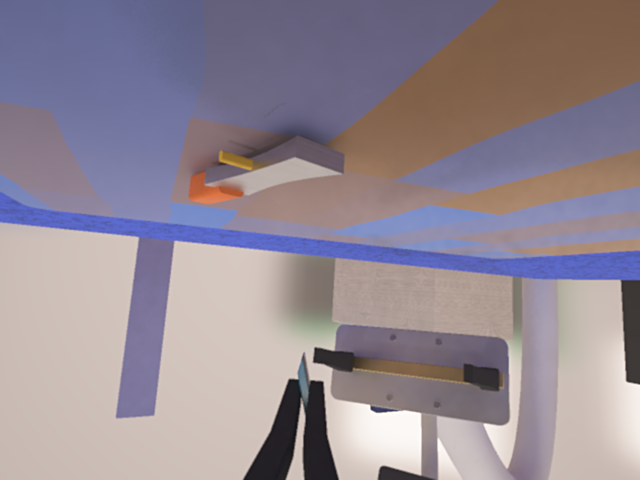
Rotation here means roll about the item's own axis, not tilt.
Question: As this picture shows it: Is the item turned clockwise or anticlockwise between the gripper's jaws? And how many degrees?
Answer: Anticlockwise, 14°
